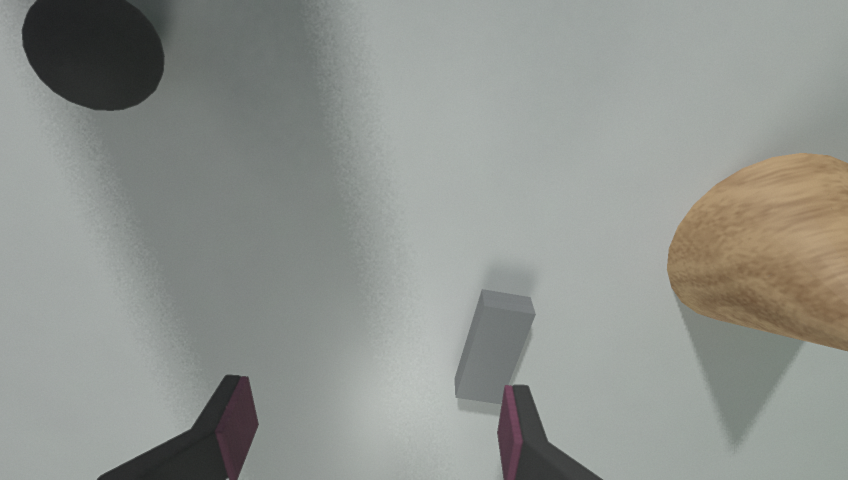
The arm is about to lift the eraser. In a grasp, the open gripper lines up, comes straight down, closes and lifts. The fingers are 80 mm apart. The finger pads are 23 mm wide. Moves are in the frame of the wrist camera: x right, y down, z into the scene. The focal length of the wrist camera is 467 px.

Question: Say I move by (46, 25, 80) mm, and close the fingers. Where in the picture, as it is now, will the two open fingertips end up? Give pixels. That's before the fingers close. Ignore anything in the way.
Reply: (405, 396) and (566, 402)

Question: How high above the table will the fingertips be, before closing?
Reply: 5 mm

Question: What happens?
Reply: It's held firmly, and lifts cleanly.

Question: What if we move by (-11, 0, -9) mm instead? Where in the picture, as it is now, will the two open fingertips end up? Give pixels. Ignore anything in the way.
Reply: (207, 410) and (468, 419)

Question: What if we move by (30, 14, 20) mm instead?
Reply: (354, 419) and (572, 426)

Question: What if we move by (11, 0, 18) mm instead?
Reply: (303, 382) and (523, 389)
